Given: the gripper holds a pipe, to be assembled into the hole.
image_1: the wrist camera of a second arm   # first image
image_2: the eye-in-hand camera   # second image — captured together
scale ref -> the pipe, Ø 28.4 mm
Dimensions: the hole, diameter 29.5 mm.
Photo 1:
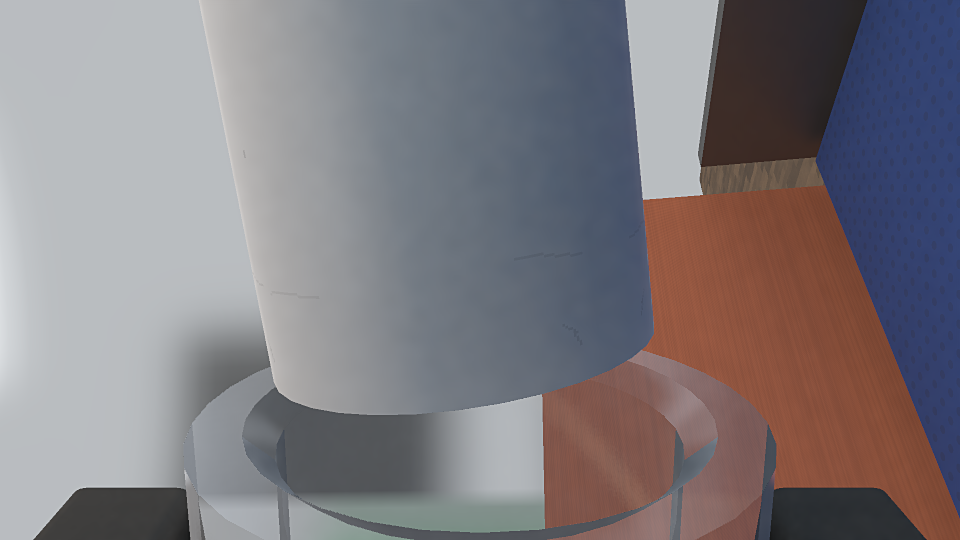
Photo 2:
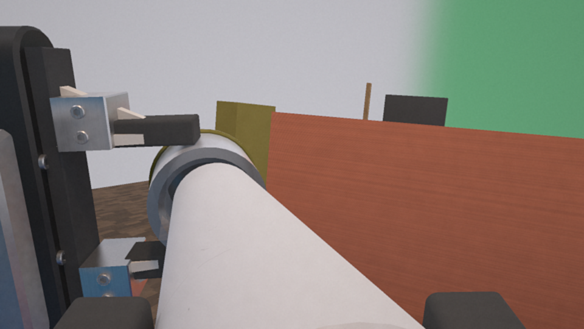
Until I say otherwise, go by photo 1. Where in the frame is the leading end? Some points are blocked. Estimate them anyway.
[464, 339]

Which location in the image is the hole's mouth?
[480, 403]

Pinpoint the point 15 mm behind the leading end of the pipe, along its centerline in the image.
[436, 142]

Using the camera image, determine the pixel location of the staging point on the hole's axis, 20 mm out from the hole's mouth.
[480, 129]

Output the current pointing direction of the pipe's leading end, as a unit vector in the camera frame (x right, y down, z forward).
[0.13, 0.98, 0.17]

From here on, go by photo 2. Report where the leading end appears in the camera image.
[217, 205]

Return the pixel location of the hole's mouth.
[209, 205]

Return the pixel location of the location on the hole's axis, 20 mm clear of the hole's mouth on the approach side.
[214, 228]

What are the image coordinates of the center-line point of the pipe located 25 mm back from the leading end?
[224, 224]

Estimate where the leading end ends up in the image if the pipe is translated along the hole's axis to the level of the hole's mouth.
[216, 201]

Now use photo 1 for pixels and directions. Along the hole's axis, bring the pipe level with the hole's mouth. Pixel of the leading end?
[464, 392]

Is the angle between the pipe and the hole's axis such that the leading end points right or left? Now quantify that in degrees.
8 degrees right

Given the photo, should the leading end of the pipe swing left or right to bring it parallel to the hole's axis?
Left

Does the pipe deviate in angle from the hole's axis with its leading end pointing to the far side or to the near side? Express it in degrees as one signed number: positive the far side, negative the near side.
0

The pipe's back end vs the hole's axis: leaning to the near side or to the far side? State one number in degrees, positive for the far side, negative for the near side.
0

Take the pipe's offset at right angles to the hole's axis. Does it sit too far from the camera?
Yes.
